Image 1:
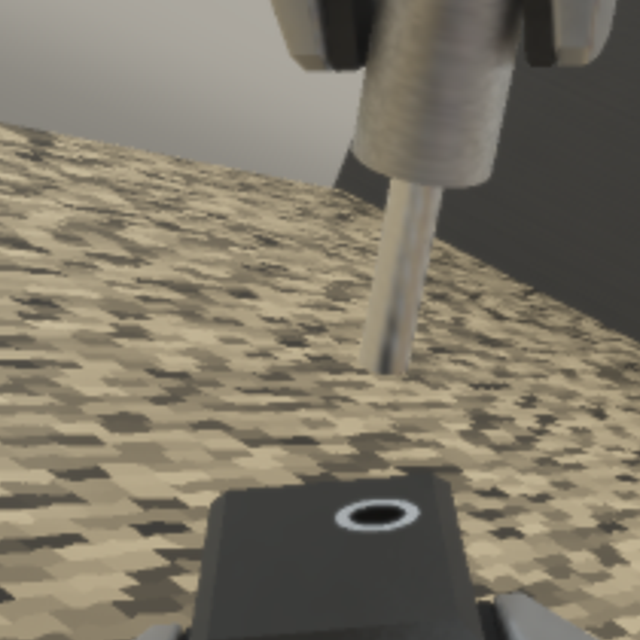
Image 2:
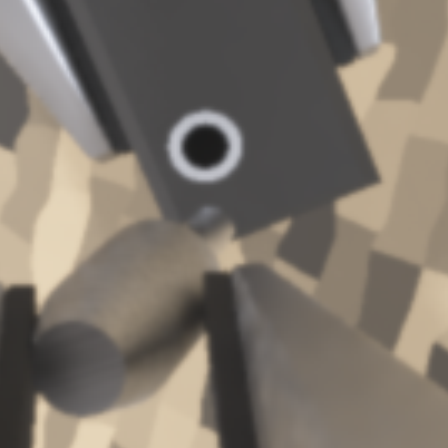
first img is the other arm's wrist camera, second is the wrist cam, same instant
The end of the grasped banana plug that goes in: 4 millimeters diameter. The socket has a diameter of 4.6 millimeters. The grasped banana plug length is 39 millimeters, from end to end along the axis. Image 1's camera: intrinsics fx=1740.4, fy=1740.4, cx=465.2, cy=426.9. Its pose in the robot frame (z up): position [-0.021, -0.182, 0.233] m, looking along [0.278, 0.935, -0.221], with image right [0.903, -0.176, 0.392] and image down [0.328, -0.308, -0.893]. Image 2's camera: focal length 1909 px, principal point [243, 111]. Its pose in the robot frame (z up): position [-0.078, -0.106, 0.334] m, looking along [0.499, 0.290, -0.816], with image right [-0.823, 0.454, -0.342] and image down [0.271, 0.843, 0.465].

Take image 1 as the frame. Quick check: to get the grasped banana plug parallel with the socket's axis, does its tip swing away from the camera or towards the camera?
Towards
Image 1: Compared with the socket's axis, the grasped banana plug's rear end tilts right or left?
Right
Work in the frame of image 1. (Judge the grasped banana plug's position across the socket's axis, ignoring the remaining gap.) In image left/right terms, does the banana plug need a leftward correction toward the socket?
Yes
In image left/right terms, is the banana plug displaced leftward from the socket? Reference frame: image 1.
No
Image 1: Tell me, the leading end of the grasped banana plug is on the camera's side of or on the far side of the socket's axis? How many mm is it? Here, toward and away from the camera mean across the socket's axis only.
4 mm to the far side
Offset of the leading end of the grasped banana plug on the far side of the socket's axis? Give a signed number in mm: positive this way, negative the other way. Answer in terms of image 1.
+4
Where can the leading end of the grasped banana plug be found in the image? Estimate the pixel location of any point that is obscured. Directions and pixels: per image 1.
[382, 369]
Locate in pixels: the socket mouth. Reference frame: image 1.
[377, 515]
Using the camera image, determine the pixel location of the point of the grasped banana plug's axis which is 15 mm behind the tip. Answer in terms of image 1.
[414, 196]
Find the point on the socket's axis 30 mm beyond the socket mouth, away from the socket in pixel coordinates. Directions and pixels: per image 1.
[346, 138]
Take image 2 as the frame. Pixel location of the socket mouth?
[205, 146]
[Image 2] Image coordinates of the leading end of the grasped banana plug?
[212, 227]
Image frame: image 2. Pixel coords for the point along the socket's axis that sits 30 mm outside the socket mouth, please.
[224, 266]
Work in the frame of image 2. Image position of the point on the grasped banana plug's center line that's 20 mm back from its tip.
[151, 291]
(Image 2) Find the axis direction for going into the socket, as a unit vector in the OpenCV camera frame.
[-0.07, -0.29, 0.95]
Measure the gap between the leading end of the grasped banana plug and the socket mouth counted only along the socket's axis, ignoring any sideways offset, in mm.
11
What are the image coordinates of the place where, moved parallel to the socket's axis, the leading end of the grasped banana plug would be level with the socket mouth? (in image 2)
[206, 186]
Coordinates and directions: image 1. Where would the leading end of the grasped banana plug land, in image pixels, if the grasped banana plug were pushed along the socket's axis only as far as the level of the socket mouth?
[392, 497]
